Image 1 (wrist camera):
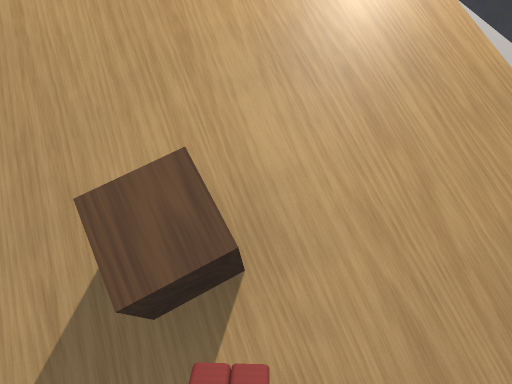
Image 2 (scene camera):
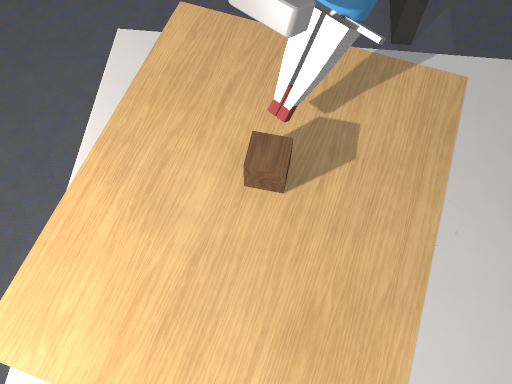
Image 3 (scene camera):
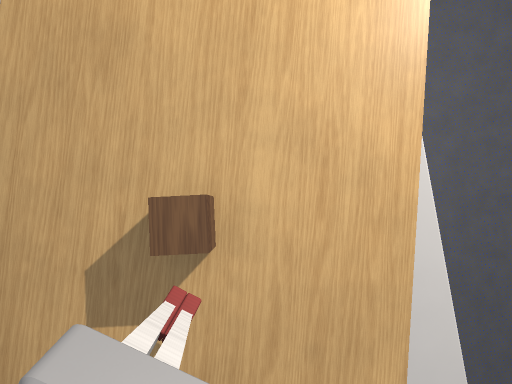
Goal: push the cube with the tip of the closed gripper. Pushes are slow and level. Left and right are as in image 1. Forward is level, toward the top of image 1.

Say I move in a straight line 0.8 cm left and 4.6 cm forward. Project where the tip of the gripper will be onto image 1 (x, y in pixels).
(212, 227)

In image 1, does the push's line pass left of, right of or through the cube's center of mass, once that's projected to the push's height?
Right of it

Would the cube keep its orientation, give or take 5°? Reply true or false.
false
